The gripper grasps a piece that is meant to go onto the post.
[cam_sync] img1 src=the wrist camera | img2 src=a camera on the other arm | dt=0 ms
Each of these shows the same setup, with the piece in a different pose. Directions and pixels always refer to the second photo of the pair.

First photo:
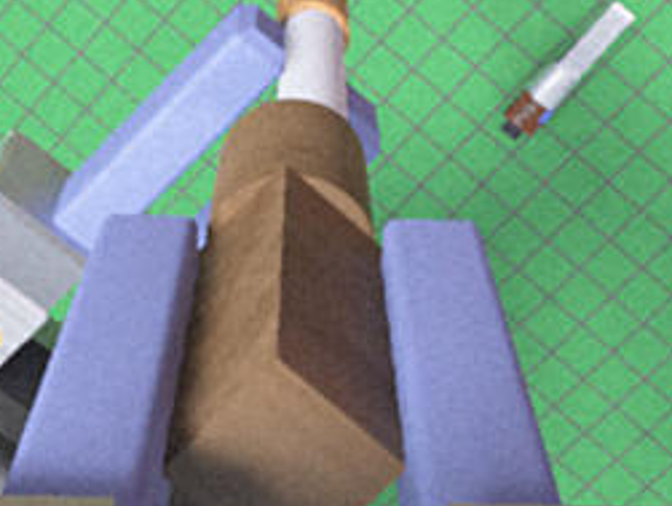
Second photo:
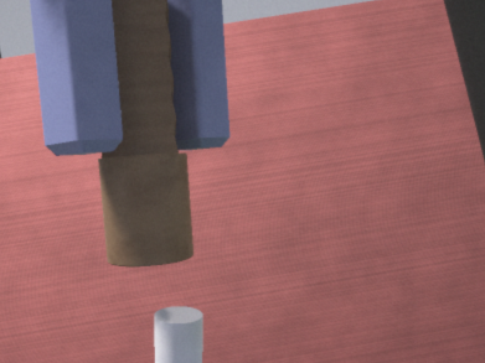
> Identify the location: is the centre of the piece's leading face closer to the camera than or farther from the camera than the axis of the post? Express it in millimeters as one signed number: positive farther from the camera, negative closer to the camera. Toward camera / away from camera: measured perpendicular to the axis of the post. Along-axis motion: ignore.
2.7
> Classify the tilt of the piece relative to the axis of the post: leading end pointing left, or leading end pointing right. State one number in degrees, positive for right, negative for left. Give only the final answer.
3.9
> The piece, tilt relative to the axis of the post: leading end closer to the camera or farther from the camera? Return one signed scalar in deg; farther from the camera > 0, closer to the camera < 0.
-4.9

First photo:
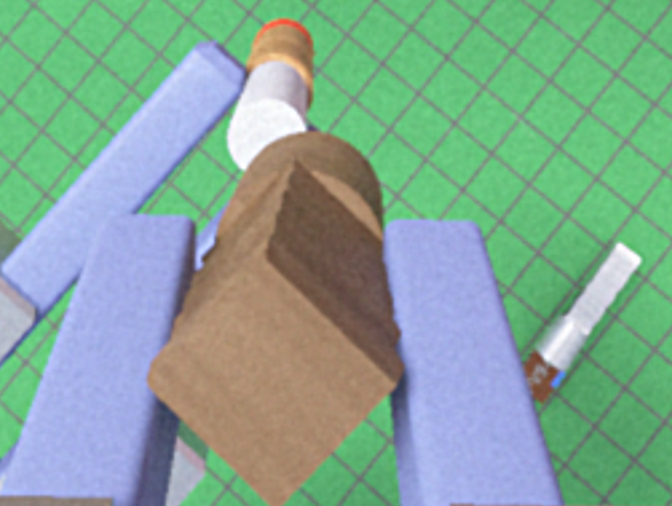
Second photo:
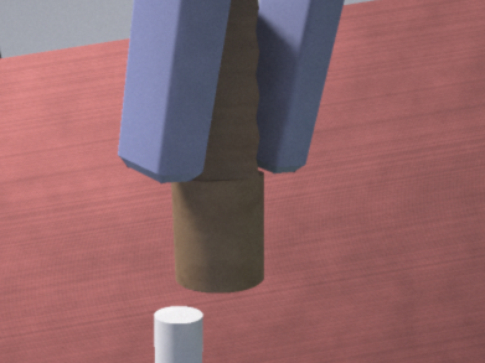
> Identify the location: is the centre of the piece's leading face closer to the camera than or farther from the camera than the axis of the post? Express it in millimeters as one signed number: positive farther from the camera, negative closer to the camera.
-0.7
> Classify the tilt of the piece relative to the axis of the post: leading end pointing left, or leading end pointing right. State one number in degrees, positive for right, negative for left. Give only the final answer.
2.2
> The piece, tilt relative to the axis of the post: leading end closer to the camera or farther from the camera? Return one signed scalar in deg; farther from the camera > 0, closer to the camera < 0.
2.4

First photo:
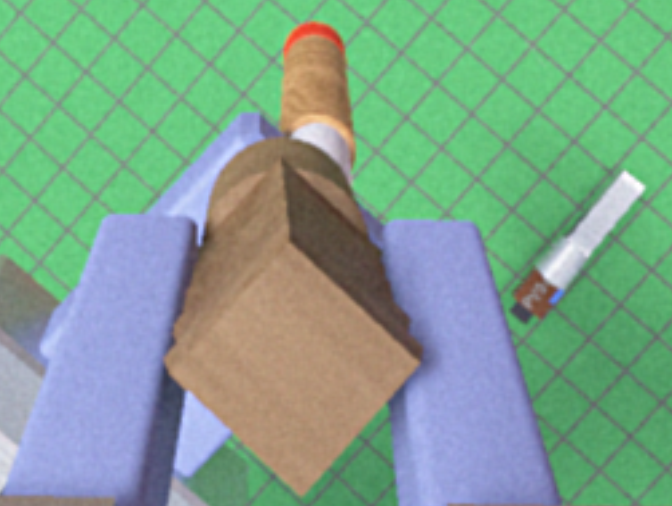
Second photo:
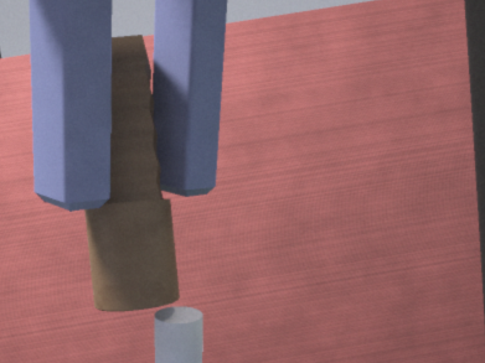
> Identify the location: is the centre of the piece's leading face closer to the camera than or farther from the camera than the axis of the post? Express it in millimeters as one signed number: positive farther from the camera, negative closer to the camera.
2.7
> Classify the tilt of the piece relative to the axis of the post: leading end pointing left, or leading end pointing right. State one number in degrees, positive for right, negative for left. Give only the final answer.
4.9
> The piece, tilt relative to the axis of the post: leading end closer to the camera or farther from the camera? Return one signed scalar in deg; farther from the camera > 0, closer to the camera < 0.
-9.6

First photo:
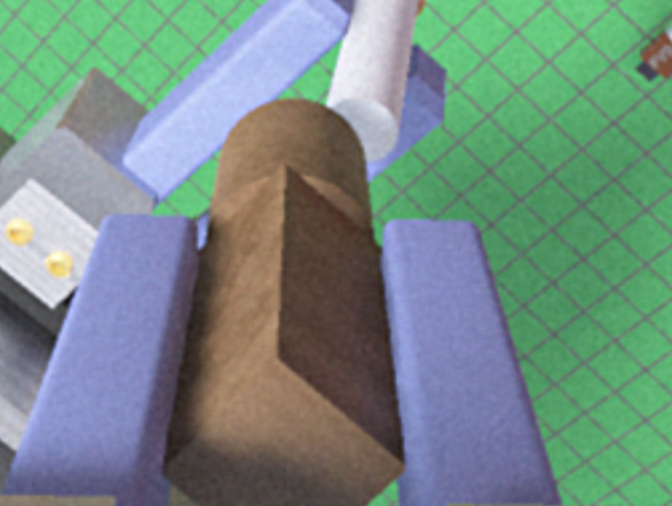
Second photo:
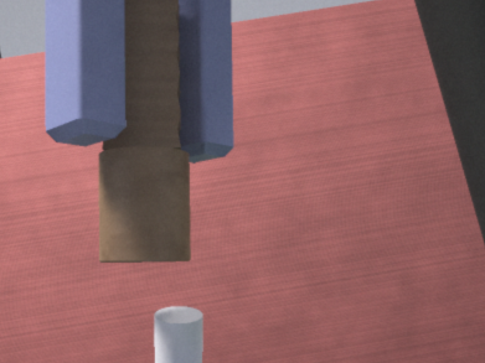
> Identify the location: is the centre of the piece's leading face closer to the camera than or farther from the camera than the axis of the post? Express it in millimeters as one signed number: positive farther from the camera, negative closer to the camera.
-2.5
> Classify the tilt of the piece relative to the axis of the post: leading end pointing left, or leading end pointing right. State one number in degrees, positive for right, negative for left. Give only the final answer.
0.2
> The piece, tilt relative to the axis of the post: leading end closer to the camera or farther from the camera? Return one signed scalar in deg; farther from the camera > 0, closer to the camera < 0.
-14.4
